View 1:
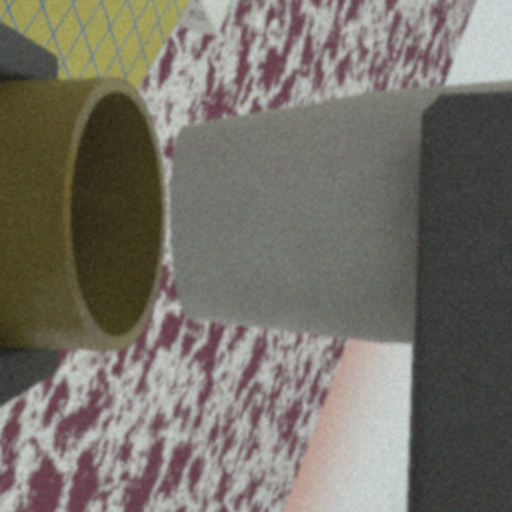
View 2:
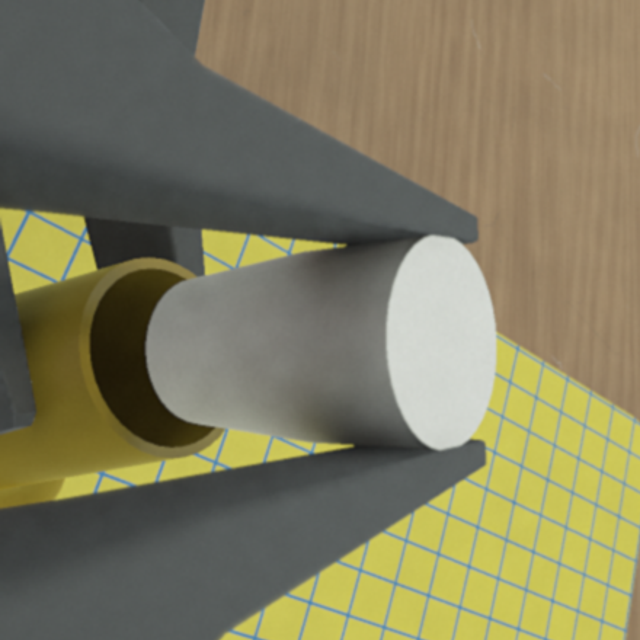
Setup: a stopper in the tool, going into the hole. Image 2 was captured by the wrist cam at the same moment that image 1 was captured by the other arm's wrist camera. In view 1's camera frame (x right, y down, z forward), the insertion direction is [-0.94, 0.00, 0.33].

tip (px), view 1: [188, 221]
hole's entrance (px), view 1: [120, 214]
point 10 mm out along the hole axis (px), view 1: [217, 214]
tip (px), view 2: [202, 350]
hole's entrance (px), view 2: [167, 357]
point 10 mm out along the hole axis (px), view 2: [224, 344]
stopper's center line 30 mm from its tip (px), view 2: [401, 344]
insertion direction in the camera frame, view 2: [-0.90, 0.17, 0.41]
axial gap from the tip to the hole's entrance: 6.9 mm
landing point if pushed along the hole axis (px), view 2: [163, 359]
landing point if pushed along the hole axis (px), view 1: [121, 221]
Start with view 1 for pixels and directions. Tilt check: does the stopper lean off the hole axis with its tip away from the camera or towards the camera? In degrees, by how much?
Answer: towards, 8°
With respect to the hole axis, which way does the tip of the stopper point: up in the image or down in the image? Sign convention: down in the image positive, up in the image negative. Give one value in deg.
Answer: +2
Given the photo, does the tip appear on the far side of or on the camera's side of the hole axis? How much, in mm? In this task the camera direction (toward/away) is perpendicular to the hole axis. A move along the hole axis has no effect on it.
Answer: far side, 0.3 mm
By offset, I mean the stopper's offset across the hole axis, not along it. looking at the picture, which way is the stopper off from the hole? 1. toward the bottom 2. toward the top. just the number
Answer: 1
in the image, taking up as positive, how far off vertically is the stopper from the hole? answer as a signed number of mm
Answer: -0.8 mm
